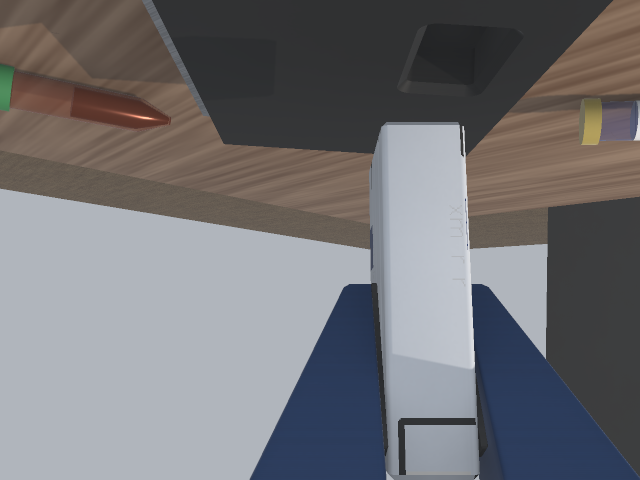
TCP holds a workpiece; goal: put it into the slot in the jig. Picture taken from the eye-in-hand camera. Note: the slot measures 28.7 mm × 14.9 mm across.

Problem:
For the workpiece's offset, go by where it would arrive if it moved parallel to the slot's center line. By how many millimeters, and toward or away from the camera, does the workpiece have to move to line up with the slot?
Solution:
5.1 mm away from the camera.
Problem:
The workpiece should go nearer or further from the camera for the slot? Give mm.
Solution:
Further, 5.1 mm.
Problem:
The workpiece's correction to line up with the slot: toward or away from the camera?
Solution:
Away
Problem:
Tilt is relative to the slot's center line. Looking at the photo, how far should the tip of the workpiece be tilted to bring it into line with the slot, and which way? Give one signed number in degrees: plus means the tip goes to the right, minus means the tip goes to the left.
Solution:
4°
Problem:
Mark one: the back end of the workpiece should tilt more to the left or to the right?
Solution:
left
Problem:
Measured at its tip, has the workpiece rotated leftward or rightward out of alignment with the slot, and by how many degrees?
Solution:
Leftward, 4°
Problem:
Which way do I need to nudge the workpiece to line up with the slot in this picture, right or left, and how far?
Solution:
Right, 7.4 mm
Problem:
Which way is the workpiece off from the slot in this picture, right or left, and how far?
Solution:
Left, 7.4 mm
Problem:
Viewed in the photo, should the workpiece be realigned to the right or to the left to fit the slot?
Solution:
Right
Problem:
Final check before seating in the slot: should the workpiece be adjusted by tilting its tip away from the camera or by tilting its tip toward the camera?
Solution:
It should be adjusted by tilting its tip 2° toward the camera.
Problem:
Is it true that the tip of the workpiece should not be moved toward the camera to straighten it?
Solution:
No
